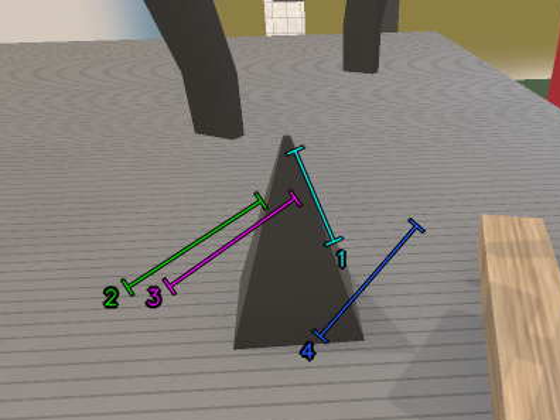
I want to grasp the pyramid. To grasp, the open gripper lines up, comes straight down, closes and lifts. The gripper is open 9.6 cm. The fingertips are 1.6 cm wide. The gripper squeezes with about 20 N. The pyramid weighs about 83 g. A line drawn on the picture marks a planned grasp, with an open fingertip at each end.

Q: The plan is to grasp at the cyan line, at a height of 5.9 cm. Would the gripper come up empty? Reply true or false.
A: false
